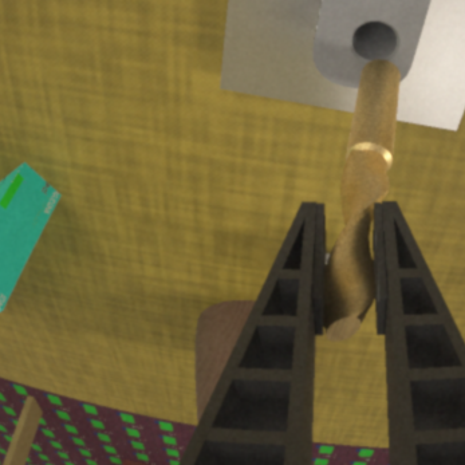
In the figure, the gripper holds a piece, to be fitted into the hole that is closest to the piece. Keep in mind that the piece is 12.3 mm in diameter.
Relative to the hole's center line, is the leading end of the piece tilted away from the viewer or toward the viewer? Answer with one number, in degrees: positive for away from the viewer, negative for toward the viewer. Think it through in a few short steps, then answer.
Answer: If it were straight, the piece would be seen about 32° from end-on
It's seen about 36° from end-on
Its rear end leans 36 - 32 = 4° away from the viewer, so its leading end points toward the viewer
Final answer: -4
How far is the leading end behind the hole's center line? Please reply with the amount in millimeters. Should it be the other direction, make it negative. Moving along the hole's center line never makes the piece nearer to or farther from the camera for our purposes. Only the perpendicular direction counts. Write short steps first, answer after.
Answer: Leading end at x=381, y=73, hole at x=374, y=42
Gap along the axis ≈ 0.7 mm
Pushed straight in, it lands at x=381, y=72
Its miss has a component of 29.6 px away from the viewer
Scale that way ≈ 2.77 px/mm
Offset = 29.6 / 2.77 = 10.7 mm
Final answer: +10.7
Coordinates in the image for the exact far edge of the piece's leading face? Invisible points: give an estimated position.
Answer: x=381, y=85
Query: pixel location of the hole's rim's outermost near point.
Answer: x=373, y=22
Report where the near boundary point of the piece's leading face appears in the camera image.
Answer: x=380, y=60
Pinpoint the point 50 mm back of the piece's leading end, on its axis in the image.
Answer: x=364, y=189
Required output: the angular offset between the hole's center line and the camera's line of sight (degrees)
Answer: 29°
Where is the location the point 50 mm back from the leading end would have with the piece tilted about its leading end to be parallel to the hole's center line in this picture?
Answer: x=384, y=181
